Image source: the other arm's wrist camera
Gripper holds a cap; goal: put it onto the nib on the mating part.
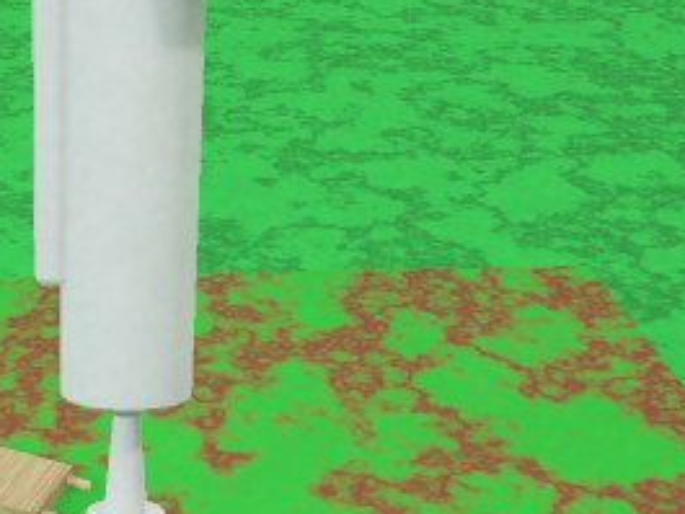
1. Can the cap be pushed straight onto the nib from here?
Yes. It's lined up and straight, so guide it straight on.
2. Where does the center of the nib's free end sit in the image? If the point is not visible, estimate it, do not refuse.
(126, 414)
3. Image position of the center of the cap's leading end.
(126, 395)
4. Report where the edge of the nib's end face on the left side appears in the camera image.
(113, 413)
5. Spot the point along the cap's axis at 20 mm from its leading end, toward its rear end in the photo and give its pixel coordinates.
(130, 172)
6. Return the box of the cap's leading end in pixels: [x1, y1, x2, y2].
[61, 380, 191, 412]
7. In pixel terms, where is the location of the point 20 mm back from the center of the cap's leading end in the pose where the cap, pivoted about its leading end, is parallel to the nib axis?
(129, 172)
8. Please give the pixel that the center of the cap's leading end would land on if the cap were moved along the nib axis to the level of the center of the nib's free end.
(125, 414)
